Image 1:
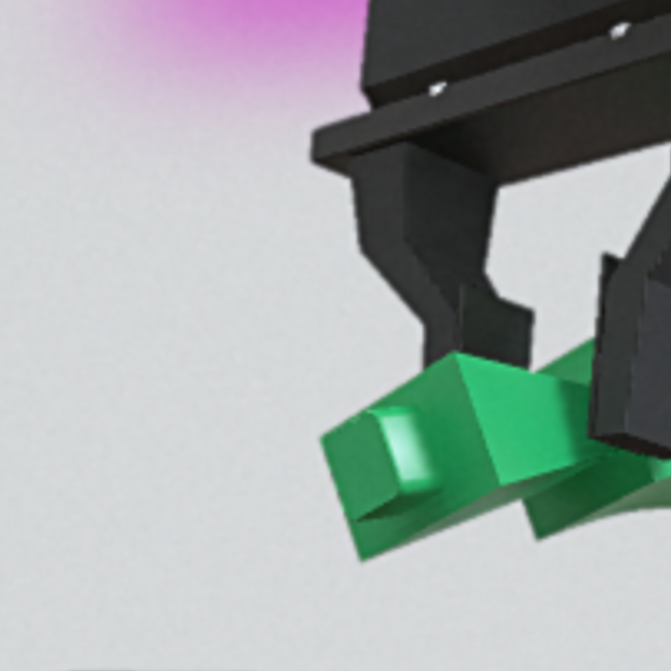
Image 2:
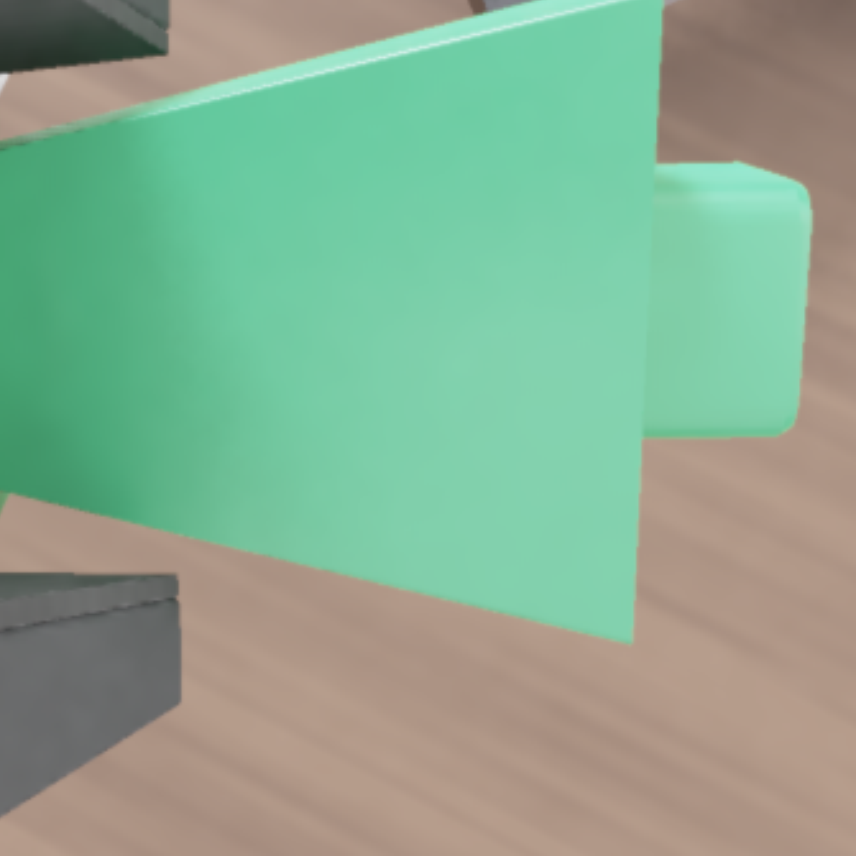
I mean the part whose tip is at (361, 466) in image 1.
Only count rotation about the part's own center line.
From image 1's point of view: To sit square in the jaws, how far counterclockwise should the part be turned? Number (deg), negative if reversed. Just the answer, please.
-16

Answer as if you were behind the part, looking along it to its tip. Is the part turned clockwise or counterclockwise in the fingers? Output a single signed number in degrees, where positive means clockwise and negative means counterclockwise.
+16

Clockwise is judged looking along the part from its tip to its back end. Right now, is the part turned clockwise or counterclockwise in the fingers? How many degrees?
counterclockwise, 16°

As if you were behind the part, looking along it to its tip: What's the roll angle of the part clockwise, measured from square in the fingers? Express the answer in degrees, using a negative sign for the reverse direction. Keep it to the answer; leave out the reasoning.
+16
